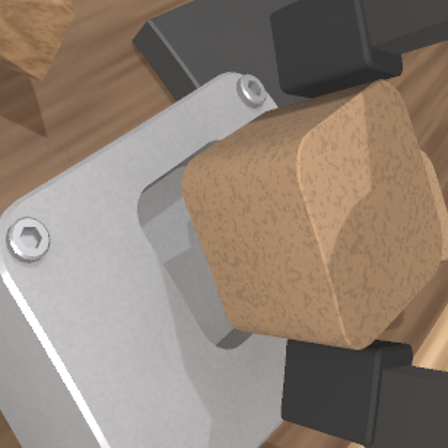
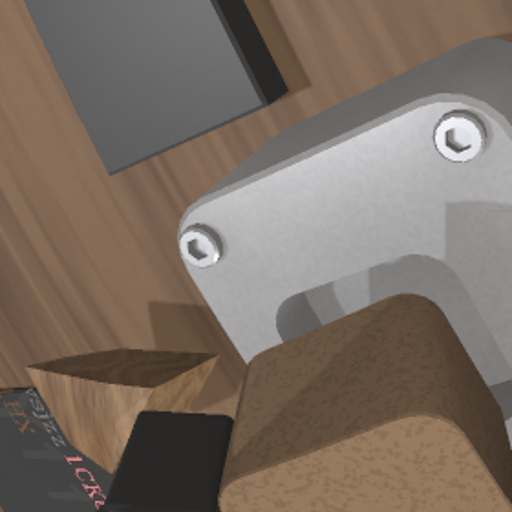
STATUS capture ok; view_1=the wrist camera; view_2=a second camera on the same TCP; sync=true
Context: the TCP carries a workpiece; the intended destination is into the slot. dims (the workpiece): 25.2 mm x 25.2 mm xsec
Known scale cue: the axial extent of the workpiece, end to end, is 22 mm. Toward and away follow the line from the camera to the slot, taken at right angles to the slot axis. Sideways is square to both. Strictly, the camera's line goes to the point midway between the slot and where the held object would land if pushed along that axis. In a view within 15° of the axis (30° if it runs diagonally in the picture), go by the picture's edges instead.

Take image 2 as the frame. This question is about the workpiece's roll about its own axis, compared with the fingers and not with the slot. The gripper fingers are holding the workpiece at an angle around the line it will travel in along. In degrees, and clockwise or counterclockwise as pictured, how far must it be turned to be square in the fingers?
27 degrees, clockwise
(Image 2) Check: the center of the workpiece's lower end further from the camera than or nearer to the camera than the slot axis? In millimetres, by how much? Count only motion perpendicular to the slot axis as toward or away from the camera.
0.1 mm nearer
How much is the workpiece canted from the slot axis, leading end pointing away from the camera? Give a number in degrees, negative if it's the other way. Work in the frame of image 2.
7
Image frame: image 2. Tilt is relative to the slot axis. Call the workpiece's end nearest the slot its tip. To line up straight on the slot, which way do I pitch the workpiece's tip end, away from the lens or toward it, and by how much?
Toward the lens, 7°
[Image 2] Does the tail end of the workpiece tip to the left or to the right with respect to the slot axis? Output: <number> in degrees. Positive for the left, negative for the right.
-16
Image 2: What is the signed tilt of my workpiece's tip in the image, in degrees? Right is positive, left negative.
-16°
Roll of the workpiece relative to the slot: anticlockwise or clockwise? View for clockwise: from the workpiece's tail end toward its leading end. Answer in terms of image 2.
Clockwise
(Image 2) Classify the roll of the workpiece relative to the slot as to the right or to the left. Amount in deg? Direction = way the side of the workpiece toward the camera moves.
2° right
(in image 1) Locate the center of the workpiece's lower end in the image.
(263,218)
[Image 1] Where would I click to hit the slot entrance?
(228,238)
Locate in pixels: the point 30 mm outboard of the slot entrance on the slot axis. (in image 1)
(364,155)
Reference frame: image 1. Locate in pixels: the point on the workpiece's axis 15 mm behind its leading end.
(339,212)
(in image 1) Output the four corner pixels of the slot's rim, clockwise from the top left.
(123,202), (226,129), (313,271), (220,364)
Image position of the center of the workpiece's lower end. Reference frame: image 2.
(376,401)
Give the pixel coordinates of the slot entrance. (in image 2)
(396,362)
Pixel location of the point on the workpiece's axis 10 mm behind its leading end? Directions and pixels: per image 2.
(377,455)
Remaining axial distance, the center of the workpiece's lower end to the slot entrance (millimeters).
8.8 mm
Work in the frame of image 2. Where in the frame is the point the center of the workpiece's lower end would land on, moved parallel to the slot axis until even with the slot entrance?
(396,361)
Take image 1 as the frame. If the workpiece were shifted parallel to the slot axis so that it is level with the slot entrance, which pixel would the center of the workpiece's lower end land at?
(228,238)
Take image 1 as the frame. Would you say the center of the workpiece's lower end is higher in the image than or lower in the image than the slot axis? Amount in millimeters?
0.0 mm
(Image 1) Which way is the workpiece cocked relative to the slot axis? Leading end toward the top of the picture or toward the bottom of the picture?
Up
